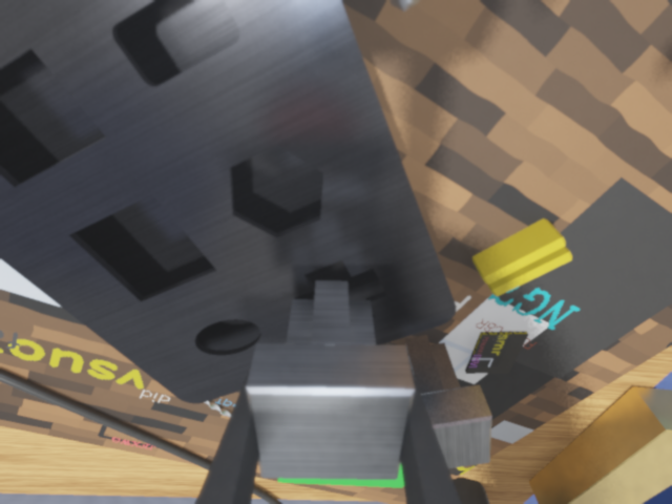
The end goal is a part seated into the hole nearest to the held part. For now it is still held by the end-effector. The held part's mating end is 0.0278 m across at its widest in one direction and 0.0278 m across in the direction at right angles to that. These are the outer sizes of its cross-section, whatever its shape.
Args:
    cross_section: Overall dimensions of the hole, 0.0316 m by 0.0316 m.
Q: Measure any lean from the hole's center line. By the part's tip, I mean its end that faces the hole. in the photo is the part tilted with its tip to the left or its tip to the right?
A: right
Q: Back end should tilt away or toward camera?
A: away
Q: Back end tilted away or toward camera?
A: toward
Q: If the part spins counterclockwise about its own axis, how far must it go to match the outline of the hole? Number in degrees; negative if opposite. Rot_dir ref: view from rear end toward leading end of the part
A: +25
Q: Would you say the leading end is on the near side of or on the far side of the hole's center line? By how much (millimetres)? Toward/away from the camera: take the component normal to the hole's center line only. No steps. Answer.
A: Far side, 1.6 mm
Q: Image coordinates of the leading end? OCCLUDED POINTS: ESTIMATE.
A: [331, 311]
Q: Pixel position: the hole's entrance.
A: [340, 296]
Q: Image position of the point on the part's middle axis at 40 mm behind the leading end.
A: [330, 409]
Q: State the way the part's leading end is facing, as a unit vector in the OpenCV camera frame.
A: [0.01, -0.53, 0.85]
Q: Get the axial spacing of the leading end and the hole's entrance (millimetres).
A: 5.6 mm
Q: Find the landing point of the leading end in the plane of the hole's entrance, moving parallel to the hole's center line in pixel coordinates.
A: [330, 300]
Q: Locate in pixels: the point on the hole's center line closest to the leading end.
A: [341, 307]
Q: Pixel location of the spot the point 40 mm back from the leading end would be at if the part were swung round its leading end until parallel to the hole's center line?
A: [337, 415]
